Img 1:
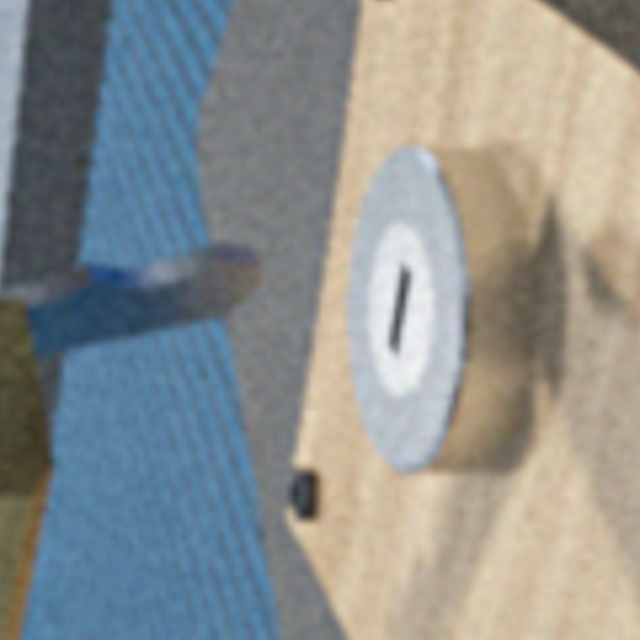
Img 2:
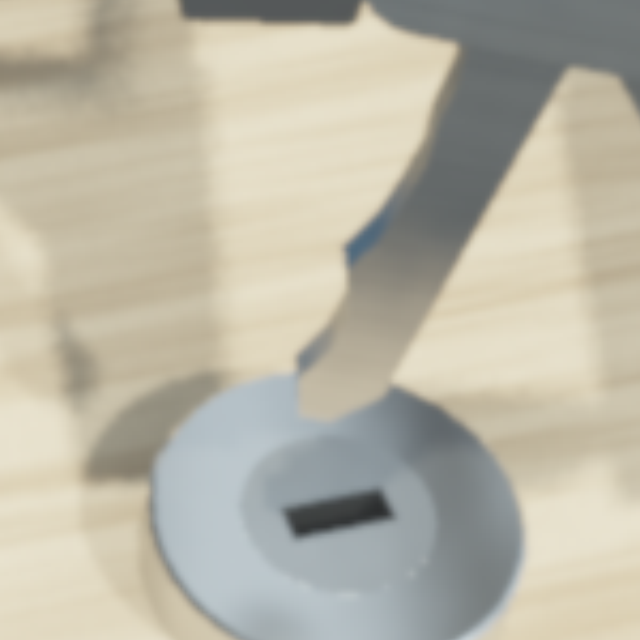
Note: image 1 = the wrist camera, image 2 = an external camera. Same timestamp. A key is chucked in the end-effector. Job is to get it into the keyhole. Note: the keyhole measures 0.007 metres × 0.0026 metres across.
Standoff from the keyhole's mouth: 11.8 mm
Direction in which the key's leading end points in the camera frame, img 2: [-0.23, 0.64, 0.73]
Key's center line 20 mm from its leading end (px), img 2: (438, 177)
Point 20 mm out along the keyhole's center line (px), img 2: (391, 316)
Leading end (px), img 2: (313, 405)
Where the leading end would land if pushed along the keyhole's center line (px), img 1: (409, 269)
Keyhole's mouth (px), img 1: (400, 309)
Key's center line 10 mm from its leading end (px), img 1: (124, 294)
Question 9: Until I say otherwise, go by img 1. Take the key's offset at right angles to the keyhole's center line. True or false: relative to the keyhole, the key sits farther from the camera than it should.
False
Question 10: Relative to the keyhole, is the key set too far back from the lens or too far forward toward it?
Too far forward toward the lens, 1.8 mm.
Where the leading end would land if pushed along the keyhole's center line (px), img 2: (284, 518)
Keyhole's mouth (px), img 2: (338, 514)
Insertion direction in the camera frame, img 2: [-0.02, 0.60, 0.80]
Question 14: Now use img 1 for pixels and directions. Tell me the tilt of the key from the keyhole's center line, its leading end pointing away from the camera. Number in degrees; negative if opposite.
-4
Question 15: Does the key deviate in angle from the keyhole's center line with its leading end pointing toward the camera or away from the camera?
Toward
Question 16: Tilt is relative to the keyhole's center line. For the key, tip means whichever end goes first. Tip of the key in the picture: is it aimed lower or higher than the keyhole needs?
higher
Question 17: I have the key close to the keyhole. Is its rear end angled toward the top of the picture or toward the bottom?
Bottom
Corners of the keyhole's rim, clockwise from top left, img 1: (401, 259), (413, 273), (398, 359), (387, 344)
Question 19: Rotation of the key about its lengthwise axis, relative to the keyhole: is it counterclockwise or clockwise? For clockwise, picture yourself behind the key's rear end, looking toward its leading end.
Clockwise
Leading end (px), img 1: (258, 266)
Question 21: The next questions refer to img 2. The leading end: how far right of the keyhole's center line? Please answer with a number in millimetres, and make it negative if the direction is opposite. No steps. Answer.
-3.2
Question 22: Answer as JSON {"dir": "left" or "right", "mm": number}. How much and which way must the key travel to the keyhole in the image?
{"dir": "right", "mm": 3.2}
